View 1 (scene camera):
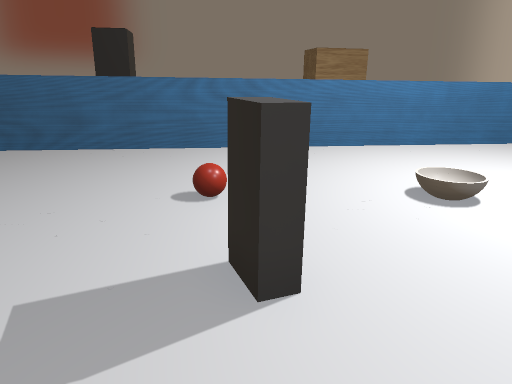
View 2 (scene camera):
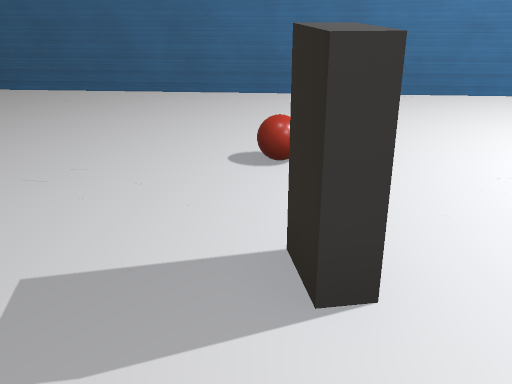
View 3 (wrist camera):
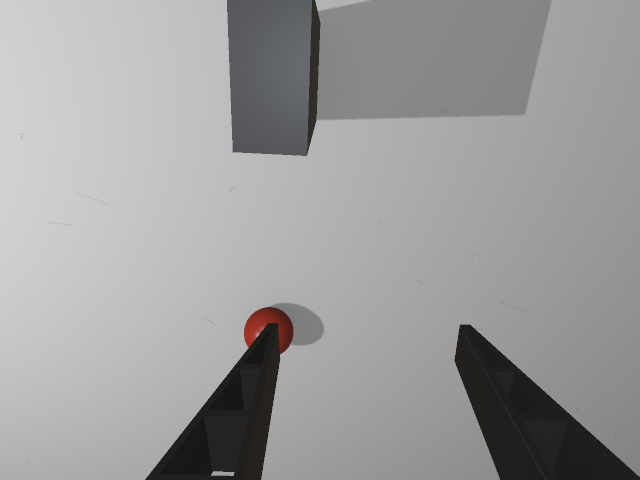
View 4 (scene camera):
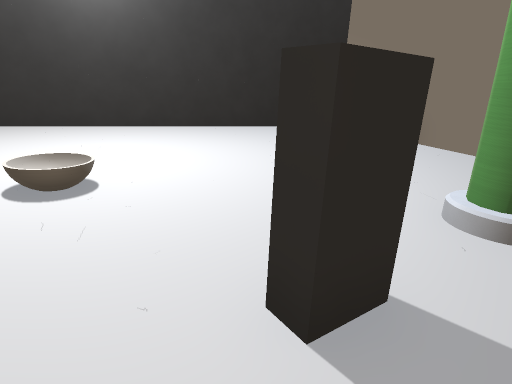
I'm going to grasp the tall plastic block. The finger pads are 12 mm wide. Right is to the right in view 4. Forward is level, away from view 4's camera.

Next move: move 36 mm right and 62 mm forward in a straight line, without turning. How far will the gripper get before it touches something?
All the way
